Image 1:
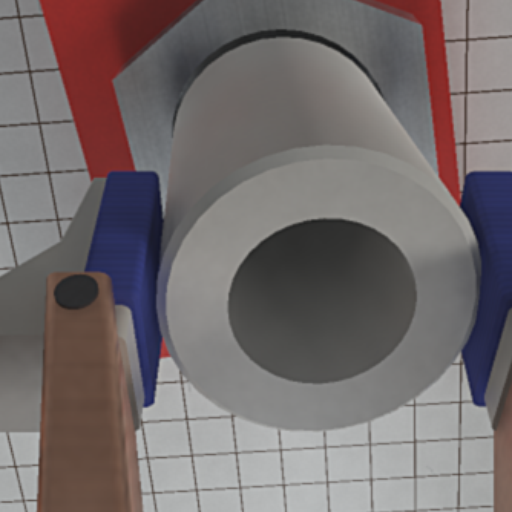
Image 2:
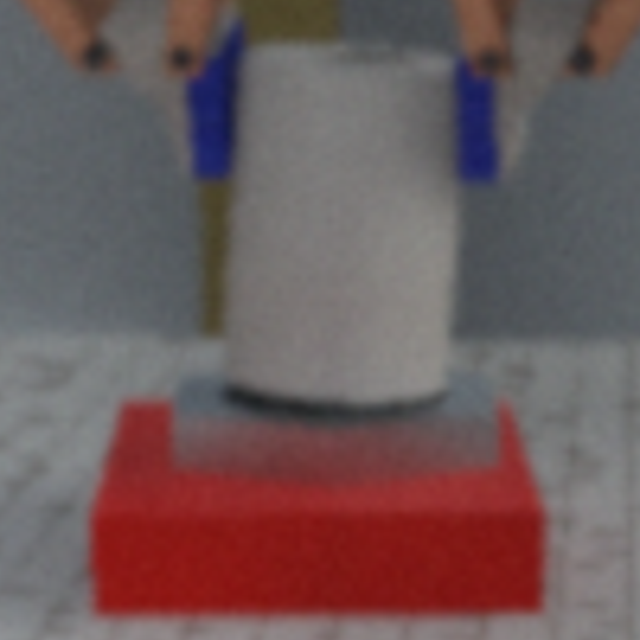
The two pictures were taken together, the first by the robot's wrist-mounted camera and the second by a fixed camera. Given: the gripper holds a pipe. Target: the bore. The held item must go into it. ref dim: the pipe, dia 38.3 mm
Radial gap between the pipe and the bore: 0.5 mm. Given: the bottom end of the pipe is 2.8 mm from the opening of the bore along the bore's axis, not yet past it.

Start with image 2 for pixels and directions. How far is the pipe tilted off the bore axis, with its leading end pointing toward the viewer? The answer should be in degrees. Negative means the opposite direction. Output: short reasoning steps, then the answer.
If it were straight, the pipe would be seen about 79° from end-on
It's seen about 78° from end-on
Its back end leans 79 - 78 = 1° toward the viewer, so its leading end points away from the viewer
=> -1
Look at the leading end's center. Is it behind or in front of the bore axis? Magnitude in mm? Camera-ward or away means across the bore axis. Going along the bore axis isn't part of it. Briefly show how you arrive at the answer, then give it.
Image 2: leading end at (333, 377), bore at (333, 393)
Image 1: leading end at (281, 144), bore at (281, 137)
Let g be the gap along the axis, d the offset away from image 2's camera, and s the offset to the right in image 2
s ≈ 0.0 mm
In image 2 it looks 2.7 mm out along the axis: 0.98 g + 0.19 d = 2.7
In image 1 it looks 1.2 mm out along the axis: 0.33 g - 0.94 d - 0.11 s = 1.2
Solving: g = 2.8 mm, d = -0.3 mm
=> In front, 0.3 mm
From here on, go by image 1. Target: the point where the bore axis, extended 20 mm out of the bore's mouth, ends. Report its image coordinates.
(283, 178)
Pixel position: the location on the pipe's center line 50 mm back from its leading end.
(317, 283)
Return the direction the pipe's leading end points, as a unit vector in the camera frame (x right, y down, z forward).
[-0.08, -0.38, 0.92]
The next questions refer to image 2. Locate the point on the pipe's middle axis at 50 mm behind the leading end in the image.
(353, 86)
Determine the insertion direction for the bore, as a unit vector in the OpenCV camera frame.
[0.01, 0.98, 0.21]
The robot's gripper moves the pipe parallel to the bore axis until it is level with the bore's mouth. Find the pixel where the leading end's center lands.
(333, 393)
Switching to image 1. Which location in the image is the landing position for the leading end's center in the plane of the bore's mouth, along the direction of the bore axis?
(281, 138)
